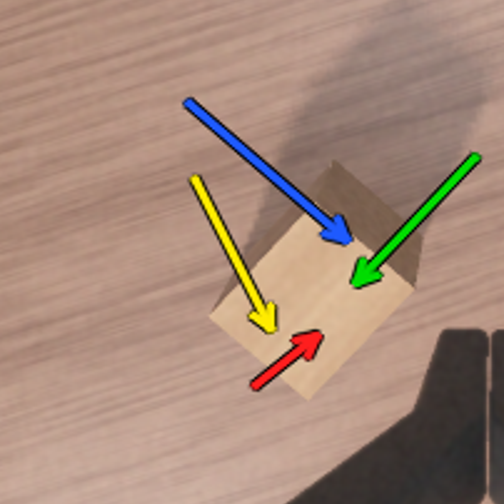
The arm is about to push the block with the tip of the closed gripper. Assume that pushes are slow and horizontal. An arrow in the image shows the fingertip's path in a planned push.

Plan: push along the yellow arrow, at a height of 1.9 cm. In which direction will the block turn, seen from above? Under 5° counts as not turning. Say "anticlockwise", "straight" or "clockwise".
anticlockwise

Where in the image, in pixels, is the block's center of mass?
(321, 274)

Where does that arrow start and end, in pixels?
From (194, 178) to (270, 328)
